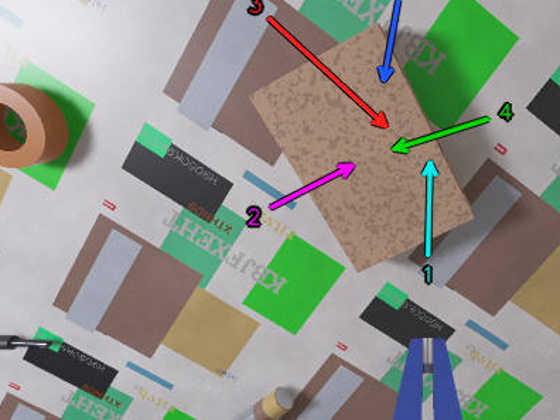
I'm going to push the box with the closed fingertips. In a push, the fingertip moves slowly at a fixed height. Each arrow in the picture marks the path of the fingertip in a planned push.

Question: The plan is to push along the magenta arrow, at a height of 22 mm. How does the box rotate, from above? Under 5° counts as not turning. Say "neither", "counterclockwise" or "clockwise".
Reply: neither
